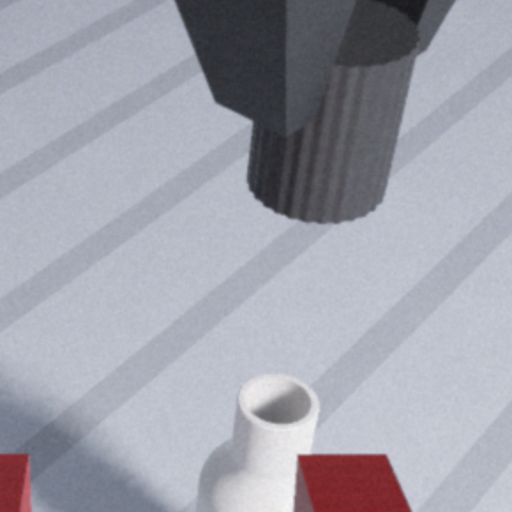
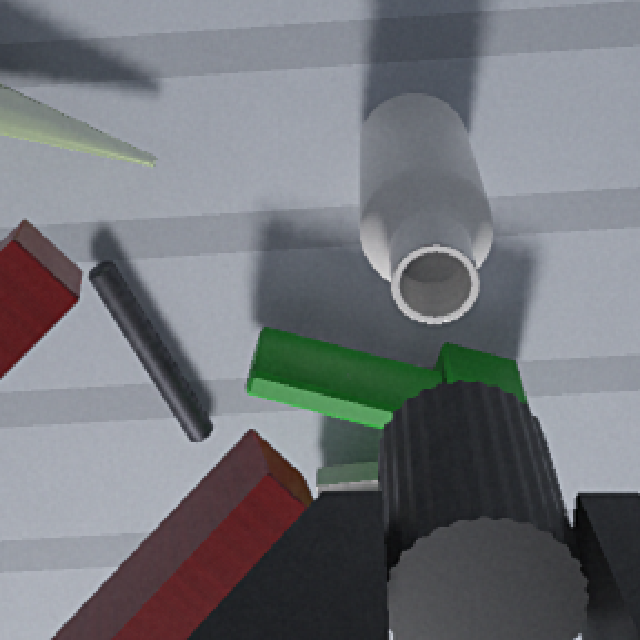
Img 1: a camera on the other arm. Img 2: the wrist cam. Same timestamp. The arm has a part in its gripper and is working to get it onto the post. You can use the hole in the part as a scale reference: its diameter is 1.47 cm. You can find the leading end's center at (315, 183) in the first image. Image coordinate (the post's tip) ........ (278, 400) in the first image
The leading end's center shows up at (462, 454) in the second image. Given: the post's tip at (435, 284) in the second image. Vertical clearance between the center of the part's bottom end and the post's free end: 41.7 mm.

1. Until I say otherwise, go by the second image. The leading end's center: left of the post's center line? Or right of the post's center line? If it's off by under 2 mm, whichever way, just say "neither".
neither

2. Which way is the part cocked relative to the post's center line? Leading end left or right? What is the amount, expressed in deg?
0°

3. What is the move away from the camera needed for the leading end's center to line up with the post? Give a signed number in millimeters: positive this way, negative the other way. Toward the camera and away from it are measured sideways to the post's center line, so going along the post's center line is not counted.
0

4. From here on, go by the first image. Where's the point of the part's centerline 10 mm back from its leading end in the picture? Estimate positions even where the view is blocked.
(326, 118)

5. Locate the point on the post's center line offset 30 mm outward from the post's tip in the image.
(303, 252)

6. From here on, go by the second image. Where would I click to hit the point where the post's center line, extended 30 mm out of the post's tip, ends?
(452, 396)

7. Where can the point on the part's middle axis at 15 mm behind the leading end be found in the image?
(476, 547)

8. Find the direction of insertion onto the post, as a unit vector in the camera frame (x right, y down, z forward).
[0.00, -0.30, 0.95]

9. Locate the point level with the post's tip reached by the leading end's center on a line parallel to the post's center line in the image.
(435, 284)

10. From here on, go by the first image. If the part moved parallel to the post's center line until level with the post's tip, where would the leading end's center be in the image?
(278, 400)

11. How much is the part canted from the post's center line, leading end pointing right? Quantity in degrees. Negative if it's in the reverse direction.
0
